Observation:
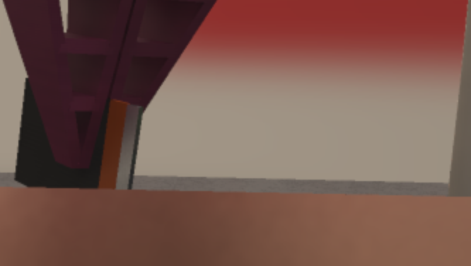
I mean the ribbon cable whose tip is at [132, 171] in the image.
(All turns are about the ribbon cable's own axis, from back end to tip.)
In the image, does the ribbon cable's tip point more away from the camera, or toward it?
Toward
